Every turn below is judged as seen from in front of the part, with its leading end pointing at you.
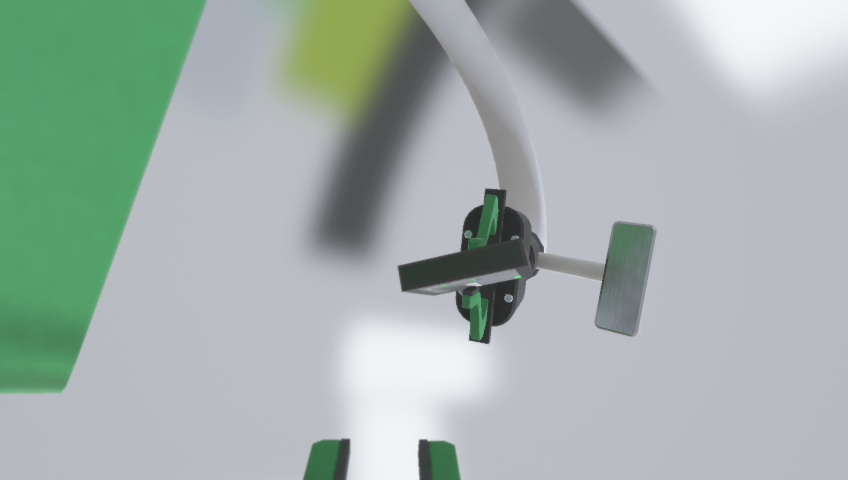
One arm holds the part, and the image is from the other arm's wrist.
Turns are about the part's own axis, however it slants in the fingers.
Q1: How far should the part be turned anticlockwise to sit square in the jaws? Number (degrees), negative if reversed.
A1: -20
